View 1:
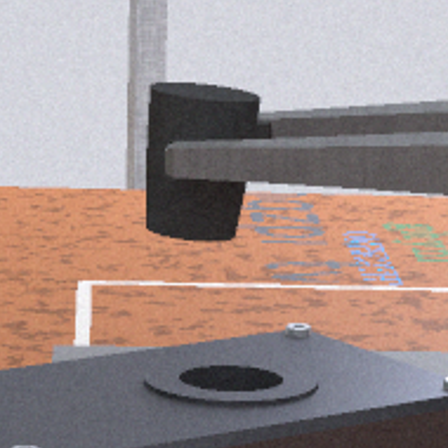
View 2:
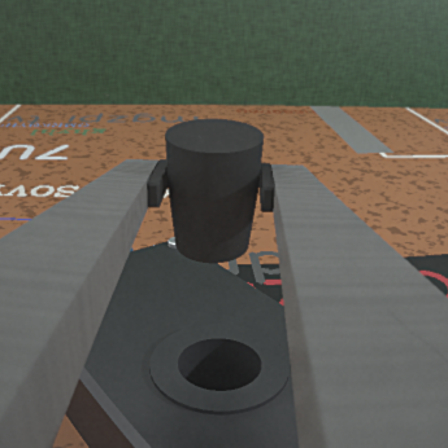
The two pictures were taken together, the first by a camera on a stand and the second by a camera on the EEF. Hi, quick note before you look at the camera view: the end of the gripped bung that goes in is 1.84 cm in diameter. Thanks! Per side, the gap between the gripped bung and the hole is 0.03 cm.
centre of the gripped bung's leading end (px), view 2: (212, 243)
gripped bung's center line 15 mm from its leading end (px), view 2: (213, 180)
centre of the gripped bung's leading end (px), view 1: (191, 232)
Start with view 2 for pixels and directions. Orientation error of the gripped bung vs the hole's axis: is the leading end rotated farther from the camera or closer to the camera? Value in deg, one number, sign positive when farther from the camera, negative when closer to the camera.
4
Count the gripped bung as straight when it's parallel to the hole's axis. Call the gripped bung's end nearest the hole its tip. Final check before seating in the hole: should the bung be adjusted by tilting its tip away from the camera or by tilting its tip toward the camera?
It should be adjusted by tilting its tip 4° toward the camera.
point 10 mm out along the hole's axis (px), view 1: (232, 324)
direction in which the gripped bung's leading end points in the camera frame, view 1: [-0.11, 0.95, 0.28]
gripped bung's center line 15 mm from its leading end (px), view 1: (199, 148)
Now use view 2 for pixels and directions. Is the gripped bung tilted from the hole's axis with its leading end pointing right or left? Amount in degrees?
0°
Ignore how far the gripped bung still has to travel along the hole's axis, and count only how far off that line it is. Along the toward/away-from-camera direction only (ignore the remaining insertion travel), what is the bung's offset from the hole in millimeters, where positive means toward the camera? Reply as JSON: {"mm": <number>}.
{"mm": -8}
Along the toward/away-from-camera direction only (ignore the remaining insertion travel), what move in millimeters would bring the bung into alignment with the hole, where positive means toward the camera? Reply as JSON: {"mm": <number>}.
{"mm": 8}
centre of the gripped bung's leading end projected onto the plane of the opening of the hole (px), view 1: (187, 379)
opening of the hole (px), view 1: (230, 378)
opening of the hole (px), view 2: (219, 363)
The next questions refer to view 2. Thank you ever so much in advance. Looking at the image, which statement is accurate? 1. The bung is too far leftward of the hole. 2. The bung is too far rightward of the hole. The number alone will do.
1
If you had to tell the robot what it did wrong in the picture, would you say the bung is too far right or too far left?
I'd say it's too far left.
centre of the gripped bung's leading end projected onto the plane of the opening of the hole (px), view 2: (210, 342)
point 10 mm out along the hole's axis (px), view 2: (220, 328)
